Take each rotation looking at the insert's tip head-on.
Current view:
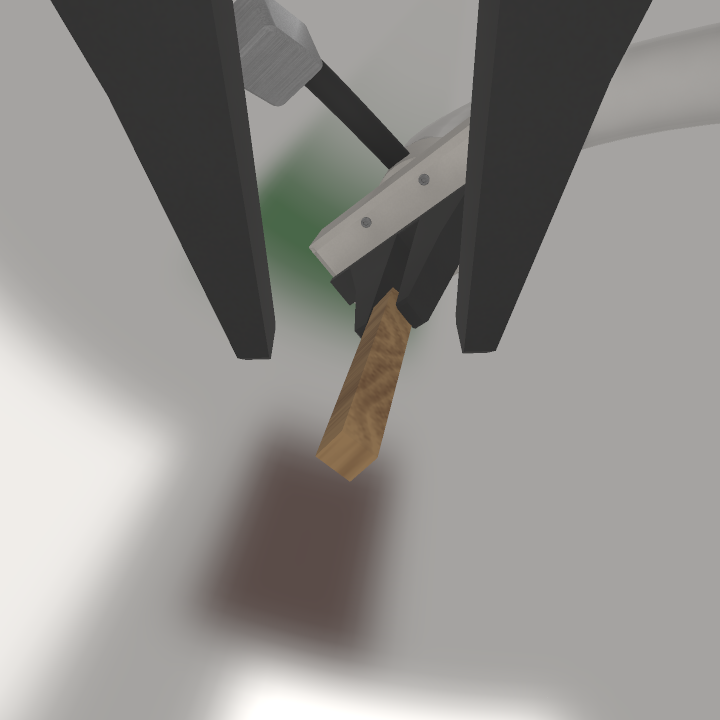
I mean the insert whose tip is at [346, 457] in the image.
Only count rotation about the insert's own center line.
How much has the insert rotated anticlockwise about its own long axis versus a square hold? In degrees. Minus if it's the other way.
13

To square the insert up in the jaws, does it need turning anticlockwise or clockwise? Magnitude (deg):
clockwise, 13°
